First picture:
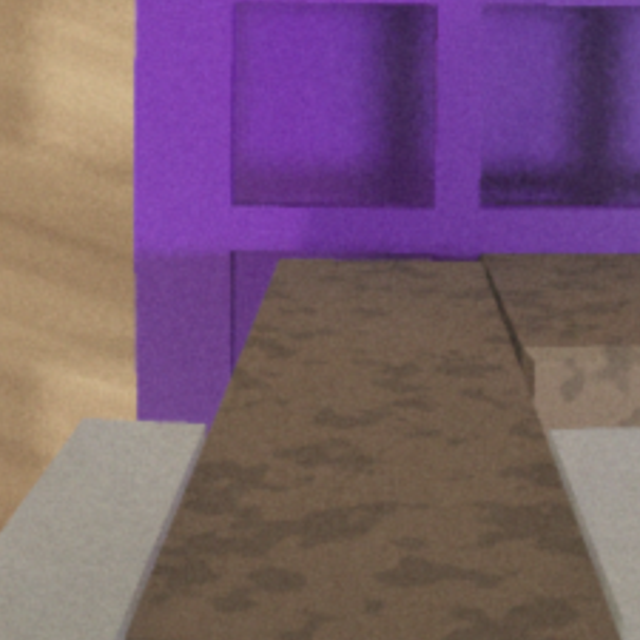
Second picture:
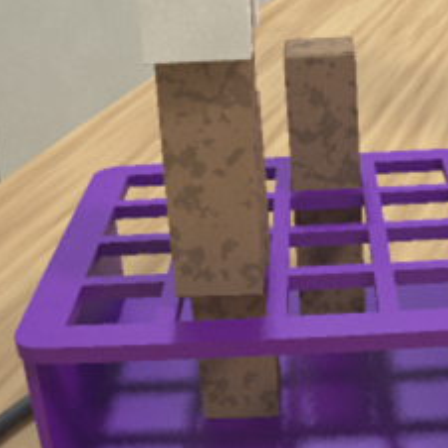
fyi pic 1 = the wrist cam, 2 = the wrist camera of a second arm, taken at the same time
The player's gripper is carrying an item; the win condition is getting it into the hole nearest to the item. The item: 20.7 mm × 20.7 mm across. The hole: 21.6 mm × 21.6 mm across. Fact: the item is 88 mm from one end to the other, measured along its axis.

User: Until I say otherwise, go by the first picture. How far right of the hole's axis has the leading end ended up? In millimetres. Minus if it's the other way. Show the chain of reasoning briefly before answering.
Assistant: Leading end at (378, 354), hole at (331, 350)
Gap along the axis ≈ 2.7 mm
Pushed straight in, it lands at (378, 348)
Its miss has a component of 47.5 px right
Scale that way ≈ 9.39 px/mm
Offset = 47.5 / 9.39 = 5.1 mm
Answer: 5.1
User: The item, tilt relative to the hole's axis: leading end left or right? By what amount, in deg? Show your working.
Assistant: Leading end at (378, 354)
50 mm back along its center line: (375, 537)
If it were straight, that would be at (376, 525)
The difference has a component of 1.2 px left
At about 14.56 px/mm, that's 1.2 / 14.56 = 0.1 mm
Its back end leans asin(0.1 / 50) = 0° that way
Answer: 0°
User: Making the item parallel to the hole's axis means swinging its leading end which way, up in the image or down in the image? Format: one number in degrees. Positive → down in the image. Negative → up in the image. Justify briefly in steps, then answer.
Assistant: Leading end at (378, 354)
50 mm back along its center line: (375, 537)
If it were straight, that would be at (376, 525)
The difference has a component of 12.2 px down in the image
At about 13.23 px/mm, that's 12.2 / 13.23 = 0.9 mm
Its back end leans asin(0.9 / 50) = 1° that way, so its leading end points up in the image
Answer: 1
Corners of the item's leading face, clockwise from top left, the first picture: (288, 265), (471, 268), (466, 440), (288, 437)
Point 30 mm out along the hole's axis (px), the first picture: (318, 432)
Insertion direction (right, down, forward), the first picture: [0.00, 0.01, 1.00]
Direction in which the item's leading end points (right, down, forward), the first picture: [0.00, -0.01, 1.00]
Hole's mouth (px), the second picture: (223, 298)
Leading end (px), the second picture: (222, 279)
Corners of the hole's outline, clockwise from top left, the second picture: (183, 280), (268, 276), (266, 317), (174, 321)
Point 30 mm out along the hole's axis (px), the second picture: (211, 183)
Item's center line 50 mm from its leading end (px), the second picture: (207, 83)
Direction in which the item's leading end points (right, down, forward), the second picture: [0.04, 0.92, 0.39]
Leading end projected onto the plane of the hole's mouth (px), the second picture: (223, 289)
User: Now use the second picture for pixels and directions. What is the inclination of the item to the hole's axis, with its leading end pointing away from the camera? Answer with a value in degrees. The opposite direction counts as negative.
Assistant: 0
